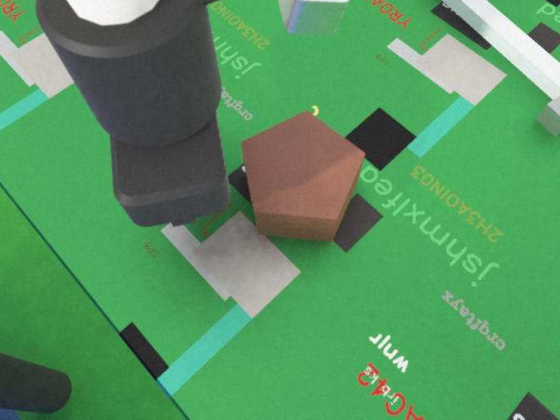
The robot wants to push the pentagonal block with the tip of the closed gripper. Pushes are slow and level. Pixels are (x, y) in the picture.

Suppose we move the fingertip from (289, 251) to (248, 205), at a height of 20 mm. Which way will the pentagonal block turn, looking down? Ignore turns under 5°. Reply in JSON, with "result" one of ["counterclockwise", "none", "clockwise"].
{"result": "clockwise"}
